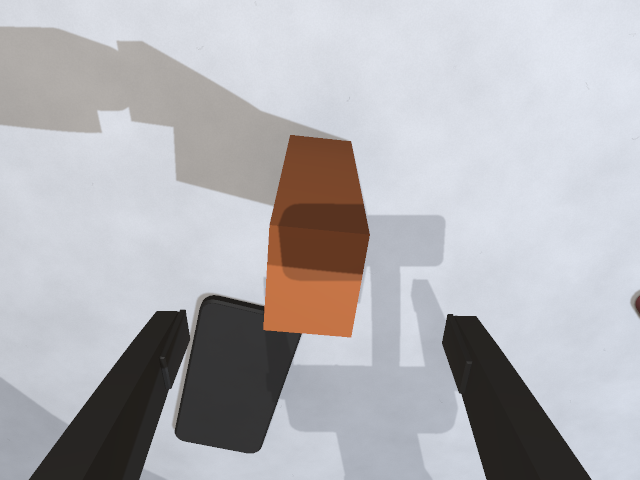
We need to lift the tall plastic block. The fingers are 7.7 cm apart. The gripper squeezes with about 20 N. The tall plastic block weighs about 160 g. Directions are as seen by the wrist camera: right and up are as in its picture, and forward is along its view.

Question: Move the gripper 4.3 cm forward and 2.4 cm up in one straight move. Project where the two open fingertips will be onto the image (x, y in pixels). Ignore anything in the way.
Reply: (221, 243) and (414, 247)

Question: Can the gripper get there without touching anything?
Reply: Yes.

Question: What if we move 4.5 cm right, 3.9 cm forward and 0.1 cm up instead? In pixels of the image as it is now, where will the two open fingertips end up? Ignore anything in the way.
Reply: (334, 303) and (532, 306)

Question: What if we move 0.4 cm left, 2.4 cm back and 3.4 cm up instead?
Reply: (144, 204) and (456, 209)

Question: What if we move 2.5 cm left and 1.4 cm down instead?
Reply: (104, 370) and (360, 374)

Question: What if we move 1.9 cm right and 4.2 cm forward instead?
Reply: (268, 304) and (463, 307)

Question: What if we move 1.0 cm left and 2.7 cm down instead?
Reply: (155, 414) and (411, 418)

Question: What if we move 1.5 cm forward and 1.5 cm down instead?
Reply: (201, 360) and (432, 364)

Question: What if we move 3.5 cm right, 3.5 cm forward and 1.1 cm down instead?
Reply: (308, 335) and (510, 338)

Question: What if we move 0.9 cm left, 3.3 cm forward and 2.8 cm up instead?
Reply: (191, 233) and (396, 237)
